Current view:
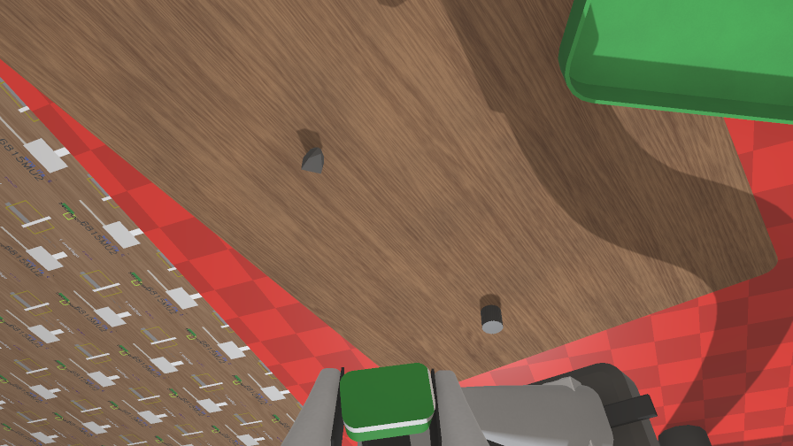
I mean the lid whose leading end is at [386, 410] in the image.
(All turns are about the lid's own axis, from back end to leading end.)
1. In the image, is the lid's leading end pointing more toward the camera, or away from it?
away

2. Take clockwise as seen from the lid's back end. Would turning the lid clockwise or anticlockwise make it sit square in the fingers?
clockwise

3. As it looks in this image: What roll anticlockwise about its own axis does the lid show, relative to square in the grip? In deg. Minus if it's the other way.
+8
